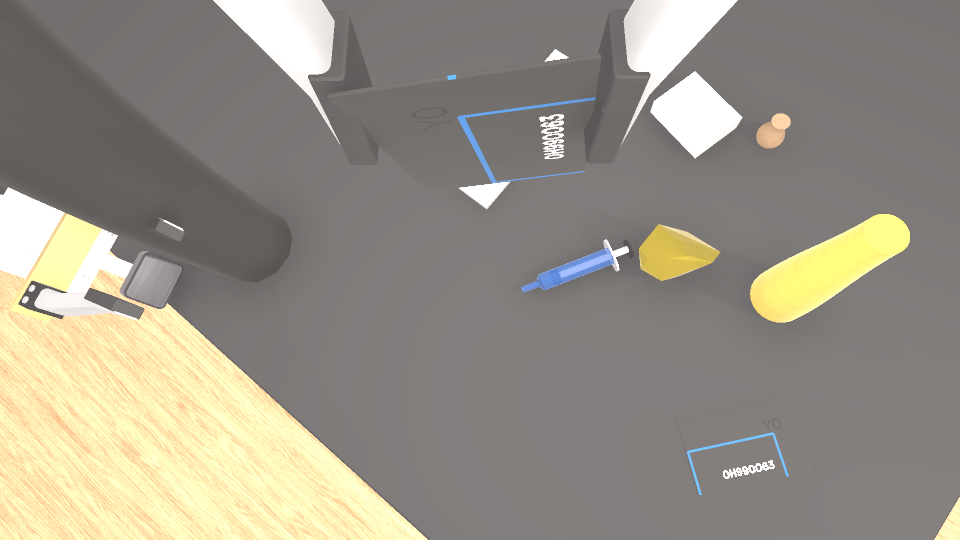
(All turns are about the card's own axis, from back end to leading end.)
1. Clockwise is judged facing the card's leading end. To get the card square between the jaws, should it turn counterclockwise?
yes

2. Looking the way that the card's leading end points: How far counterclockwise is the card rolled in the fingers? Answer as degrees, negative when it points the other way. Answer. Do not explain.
5
